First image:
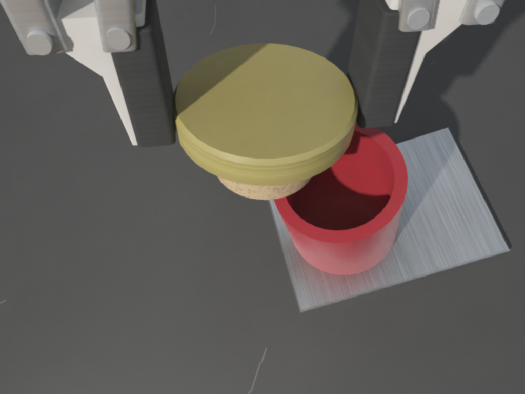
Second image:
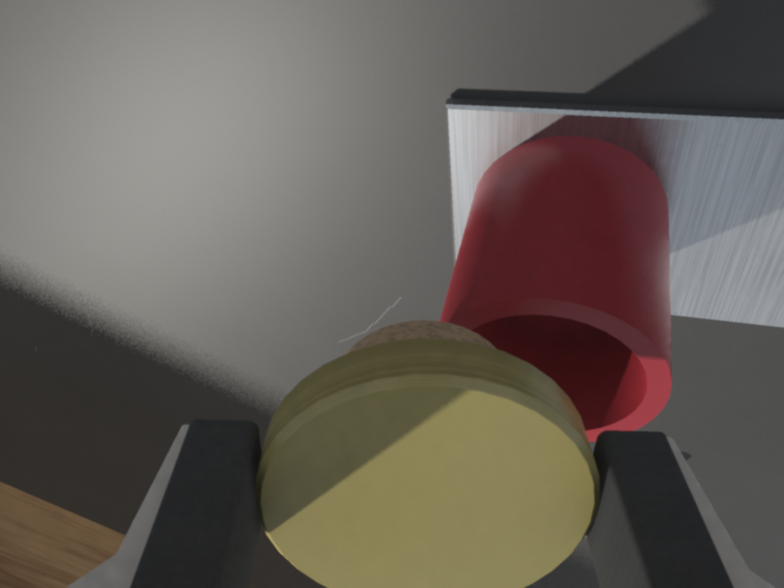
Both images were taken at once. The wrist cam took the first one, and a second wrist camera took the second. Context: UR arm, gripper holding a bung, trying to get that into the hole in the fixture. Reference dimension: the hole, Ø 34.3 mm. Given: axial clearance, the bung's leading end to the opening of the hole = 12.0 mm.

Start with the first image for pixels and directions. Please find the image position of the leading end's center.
(264, 159)
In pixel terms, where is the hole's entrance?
(337, 177)
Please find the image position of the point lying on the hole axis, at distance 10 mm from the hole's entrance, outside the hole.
(335, 163)
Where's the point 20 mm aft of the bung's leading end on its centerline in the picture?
(265, 107)
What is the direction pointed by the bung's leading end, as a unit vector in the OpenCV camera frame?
[0.00, 0.63, 0.78]
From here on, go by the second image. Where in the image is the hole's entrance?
(545, 378)
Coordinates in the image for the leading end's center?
(422, 393)
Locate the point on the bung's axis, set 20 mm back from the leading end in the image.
(425, 487)
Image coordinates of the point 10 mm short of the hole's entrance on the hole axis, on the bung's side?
(539, 425)
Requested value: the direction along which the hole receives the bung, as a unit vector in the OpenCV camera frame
[0.25, -0.72, 0.64]
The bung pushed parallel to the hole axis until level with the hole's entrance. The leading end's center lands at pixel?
(436, 338)
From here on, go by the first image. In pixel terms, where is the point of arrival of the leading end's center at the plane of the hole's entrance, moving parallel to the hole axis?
(271, 176)
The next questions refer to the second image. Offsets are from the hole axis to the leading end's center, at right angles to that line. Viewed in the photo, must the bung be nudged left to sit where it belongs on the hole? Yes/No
No
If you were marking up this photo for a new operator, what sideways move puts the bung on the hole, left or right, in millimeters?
Right, 20 mm
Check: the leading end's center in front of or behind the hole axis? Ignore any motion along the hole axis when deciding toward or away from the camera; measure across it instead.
In front
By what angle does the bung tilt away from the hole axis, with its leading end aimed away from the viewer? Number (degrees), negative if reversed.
+15.7
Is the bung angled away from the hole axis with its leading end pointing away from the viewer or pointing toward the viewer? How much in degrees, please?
Away, 15.7°
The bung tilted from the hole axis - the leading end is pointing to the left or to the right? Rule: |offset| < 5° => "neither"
Left
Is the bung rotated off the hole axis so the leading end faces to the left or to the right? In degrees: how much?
Left, 13.1°
